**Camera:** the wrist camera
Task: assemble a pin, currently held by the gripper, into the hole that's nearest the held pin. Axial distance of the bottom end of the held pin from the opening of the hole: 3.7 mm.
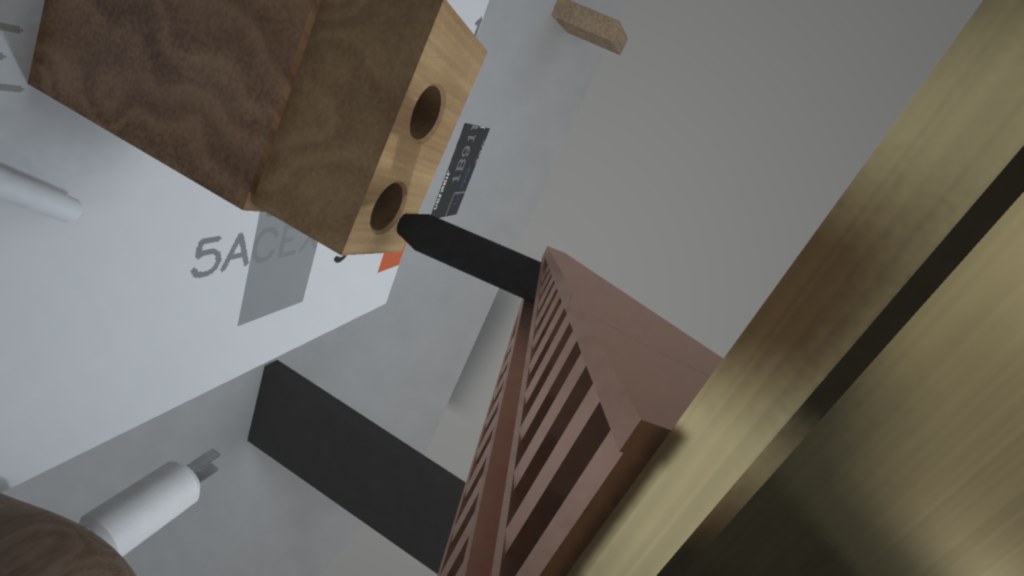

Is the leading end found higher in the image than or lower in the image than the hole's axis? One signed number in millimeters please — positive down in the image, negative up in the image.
1.8

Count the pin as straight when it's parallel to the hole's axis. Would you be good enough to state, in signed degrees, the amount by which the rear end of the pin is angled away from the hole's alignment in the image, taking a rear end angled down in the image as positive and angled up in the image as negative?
-5°

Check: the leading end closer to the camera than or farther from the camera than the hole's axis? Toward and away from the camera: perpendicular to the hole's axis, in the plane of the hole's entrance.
farther

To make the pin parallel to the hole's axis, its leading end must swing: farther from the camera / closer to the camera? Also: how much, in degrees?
farther, 1 deg

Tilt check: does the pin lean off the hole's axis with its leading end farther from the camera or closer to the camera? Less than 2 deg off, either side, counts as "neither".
neither

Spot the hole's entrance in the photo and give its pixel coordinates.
(389, 208)

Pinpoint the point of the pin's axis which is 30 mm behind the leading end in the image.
(506, 269)

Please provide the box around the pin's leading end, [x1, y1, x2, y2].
[396, 213, 408, 234]

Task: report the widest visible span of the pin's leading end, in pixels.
22 px

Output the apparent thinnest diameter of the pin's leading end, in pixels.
9 px

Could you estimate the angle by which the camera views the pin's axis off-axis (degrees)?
66 deg

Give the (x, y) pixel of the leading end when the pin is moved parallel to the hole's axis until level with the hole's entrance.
(391, 217)

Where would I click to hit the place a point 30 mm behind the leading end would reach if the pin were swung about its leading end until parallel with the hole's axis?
(501, 278)
